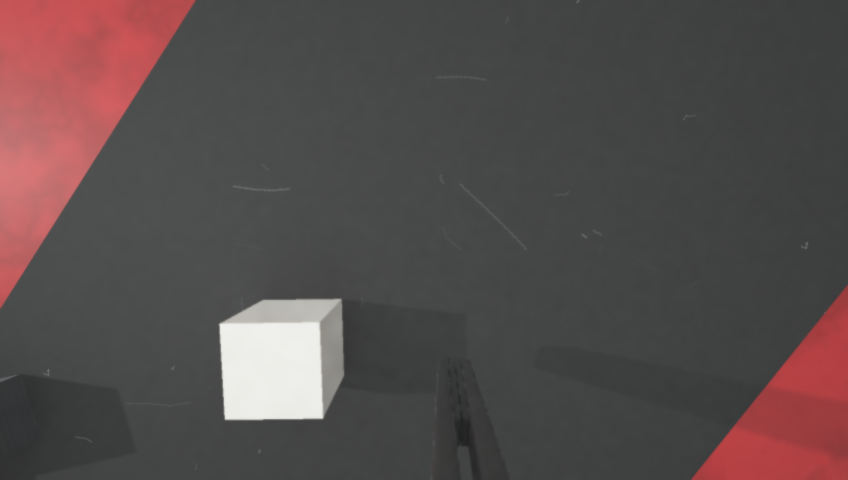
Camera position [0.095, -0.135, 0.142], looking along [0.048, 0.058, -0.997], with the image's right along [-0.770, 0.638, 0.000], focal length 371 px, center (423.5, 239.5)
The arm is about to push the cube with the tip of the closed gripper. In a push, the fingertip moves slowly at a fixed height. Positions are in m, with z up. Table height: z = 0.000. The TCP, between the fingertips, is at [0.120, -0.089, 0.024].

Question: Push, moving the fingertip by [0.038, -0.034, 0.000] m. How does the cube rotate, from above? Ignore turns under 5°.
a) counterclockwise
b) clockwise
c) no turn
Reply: c

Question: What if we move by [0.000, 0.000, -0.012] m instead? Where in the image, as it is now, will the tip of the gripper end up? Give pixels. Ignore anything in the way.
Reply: [451, 355]

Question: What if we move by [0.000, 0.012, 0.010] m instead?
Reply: [481, 413]

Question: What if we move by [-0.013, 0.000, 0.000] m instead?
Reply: [483, 345]
